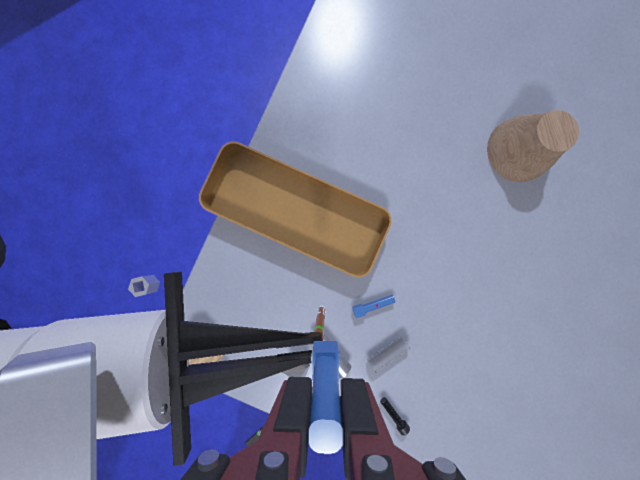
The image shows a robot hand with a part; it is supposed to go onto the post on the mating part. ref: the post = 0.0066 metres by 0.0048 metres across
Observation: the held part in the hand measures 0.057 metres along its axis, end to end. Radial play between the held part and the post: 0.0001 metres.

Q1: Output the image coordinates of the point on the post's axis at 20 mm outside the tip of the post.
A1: (313, 377)
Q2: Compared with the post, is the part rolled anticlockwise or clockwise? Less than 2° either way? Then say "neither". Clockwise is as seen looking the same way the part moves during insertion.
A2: clockwise
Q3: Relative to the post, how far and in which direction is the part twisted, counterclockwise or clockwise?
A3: It's twisted 5° clockwise.
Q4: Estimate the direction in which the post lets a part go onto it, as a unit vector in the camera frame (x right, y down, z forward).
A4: [0.03, 0.04, 1.00]
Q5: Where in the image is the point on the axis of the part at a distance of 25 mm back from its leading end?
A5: (325, 381)
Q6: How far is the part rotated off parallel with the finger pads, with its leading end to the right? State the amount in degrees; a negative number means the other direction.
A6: -1
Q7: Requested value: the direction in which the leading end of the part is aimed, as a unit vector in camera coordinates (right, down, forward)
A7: [0.02, -0.04, 1.00]
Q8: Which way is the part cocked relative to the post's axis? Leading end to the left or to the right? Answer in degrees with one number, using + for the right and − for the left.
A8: -1
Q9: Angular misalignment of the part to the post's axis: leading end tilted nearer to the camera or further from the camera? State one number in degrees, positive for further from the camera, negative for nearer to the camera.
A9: -5
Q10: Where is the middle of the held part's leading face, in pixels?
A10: (325, 354)
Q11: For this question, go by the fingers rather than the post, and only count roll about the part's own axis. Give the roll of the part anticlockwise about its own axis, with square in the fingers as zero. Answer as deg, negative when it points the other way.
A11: 0
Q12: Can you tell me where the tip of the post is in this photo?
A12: (315, 359)
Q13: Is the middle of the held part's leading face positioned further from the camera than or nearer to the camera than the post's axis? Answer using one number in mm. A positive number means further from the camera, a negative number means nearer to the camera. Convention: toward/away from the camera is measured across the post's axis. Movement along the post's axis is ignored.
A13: -4.4
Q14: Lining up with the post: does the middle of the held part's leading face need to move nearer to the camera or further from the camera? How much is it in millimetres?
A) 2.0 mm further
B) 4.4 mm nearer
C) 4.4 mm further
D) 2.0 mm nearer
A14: C
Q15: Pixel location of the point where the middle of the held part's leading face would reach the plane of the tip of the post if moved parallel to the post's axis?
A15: (325, 352)
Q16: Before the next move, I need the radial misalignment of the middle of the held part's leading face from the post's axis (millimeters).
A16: 6.7 mm
